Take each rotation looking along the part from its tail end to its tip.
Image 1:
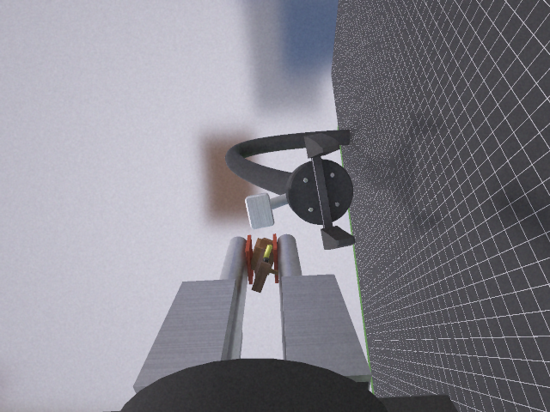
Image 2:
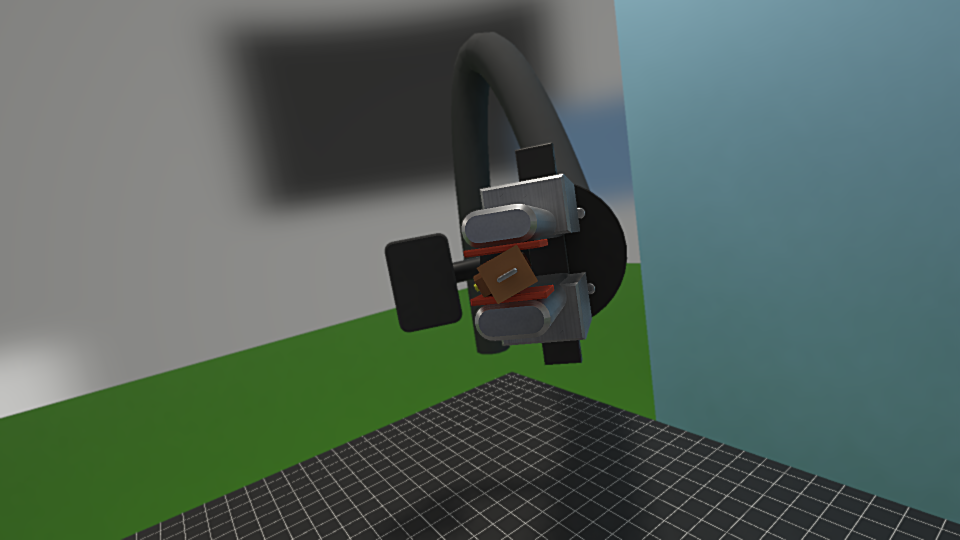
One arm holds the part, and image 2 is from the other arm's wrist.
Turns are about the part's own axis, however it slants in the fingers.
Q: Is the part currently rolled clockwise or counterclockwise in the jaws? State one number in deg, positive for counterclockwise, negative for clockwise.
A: -22
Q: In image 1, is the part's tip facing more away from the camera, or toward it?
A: Away
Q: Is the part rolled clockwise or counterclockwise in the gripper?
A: Clockwise
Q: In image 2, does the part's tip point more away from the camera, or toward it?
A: Toward
